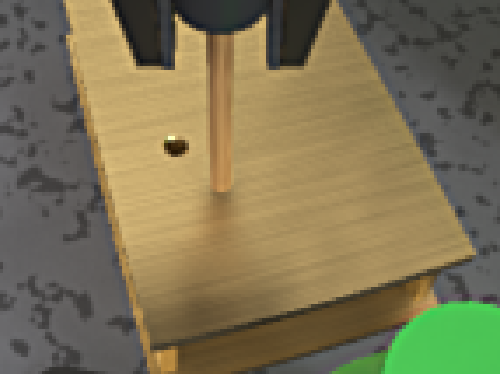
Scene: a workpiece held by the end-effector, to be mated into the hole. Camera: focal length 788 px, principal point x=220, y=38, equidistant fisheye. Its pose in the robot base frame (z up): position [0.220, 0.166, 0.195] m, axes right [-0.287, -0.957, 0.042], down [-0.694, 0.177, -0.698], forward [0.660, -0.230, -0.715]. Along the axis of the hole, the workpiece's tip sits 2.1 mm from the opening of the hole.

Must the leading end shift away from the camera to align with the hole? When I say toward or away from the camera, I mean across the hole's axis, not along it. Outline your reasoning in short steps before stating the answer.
Leading end at x=220, y=182, hole at x=176, y=146
Gap along the axis ≈ 2.1 mm
Pushed straight in, it lands at x=220, y=189
Its miss has a component of 41.5 px toward the camera
Scale that way ≈ 4.41 px/mm
Offset = 41.5 / 4.41 = 9.4 mm
So: yes
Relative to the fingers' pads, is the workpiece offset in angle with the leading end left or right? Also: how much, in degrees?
0°
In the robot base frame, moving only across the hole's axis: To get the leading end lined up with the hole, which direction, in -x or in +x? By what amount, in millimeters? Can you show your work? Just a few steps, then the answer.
Move right ≈ -8.4 mm, along [-0.30, -0.95, 0.00]
Move away from the camera ≈ 9.4 mm, along [0.95, -0.30, 0.00]
x: -8.4 × -0.3 + 9.4 × 0.95 = 11.4 mm
So: +x, 11.4 mm
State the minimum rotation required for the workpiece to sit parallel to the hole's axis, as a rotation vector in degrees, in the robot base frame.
[3, 0, 0]
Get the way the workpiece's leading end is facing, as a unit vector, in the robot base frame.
[0.00, -0.04, -1.00]
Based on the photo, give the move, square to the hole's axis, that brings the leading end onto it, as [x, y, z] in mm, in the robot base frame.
[11.5, 5.2, 0.0]
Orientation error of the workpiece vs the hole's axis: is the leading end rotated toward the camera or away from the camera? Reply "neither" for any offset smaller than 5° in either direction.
neither
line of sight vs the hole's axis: 36°
